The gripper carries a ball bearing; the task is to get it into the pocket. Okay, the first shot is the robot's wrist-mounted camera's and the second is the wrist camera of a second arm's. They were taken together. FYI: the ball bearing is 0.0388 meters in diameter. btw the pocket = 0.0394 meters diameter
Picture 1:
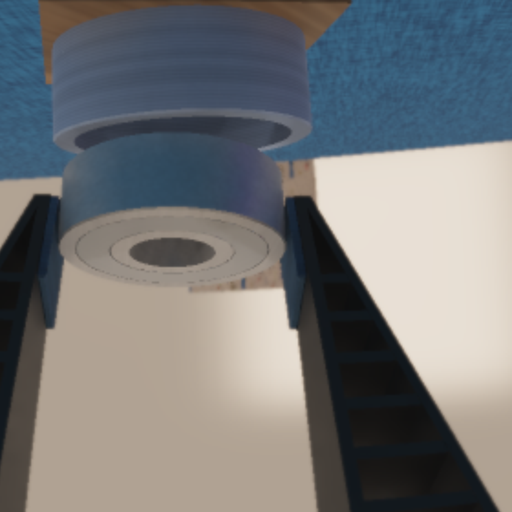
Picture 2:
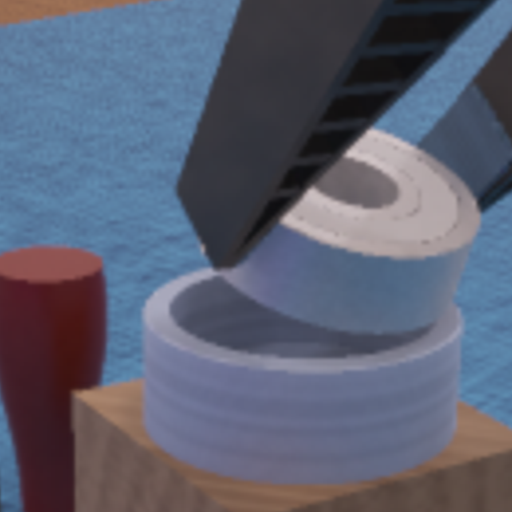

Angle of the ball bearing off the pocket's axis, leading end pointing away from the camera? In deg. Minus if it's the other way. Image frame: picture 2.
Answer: 11.6
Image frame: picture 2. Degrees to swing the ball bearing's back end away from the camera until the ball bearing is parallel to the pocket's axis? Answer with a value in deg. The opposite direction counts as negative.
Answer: 11.6
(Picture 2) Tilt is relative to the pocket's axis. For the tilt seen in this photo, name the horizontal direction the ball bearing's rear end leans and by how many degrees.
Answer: Right, 13.3°
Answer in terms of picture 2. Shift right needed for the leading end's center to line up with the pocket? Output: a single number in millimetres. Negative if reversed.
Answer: -3.1
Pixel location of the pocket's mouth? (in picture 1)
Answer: (182, 139)
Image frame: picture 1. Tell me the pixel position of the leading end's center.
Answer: (172, 184)
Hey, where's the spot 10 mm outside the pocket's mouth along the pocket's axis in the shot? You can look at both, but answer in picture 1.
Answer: (185, 194)
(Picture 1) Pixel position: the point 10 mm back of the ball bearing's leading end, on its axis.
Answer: (172, 237)
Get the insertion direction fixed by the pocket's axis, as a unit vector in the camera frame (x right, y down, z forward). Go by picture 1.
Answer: [-0.04, -0.97, 0.24]
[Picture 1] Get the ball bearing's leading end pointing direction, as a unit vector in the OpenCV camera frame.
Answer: [0.00, -0.85, 0.52]
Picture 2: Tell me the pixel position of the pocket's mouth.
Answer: (303, 309)
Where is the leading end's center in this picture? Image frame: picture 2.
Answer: (327, 256)
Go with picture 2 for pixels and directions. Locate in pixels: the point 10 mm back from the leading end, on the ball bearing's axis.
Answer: (345, 198)
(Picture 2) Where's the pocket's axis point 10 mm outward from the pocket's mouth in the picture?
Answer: (305, 244)
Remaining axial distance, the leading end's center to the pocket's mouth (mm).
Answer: 8.4 mm
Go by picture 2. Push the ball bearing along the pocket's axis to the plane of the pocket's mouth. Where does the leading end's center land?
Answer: (325, 310)
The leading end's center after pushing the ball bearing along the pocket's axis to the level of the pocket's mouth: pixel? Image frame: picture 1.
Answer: (170, 138)
